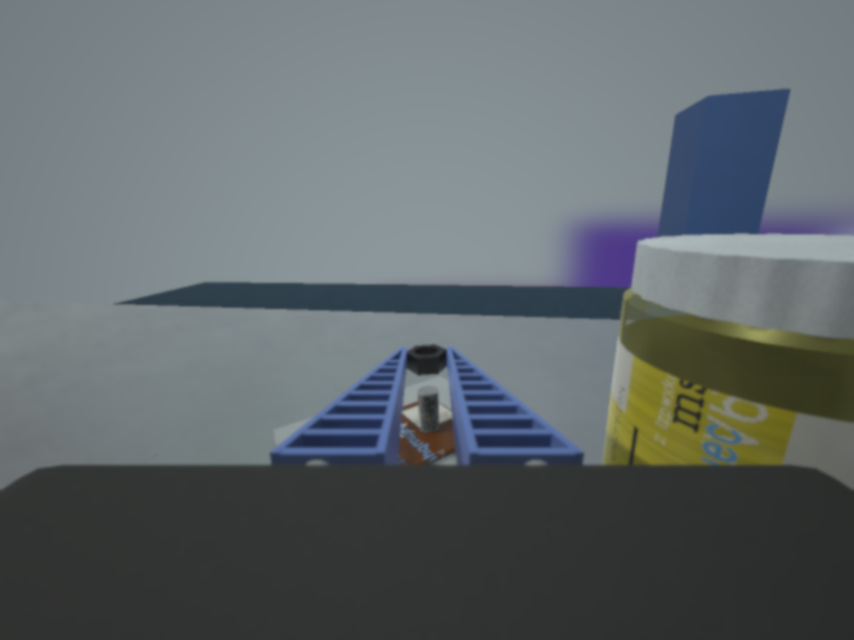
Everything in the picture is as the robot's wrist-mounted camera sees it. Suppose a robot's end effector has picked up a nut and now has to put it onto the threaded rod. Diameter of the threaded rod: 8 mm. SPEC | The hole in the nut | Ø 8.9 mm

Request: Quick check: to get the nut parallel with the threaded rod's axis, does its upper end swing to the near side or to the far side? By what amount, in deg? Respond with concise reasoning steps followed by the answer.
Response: Leading end at (427, 368)
10 mm back along its center line: (425, 342)
If it were straight, that would be at (426, 342)
The difference has a component of 0.1 px to the far side
At about 0.96 px/mm, that's 0.1 / 0.96 = 0.1 mm
Its upper end leans asin(0.1 / 10) = 1° that way, so its leading end points to the near side
So: near side, 1°
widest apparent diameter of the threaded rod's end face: 21 px
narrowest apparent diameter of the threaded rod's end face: 10 px
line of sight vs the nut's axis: 66°
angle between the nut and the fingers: 91°
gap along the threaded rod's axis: 8.6 mm
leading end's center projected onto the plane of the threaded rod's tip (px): (428, 389)
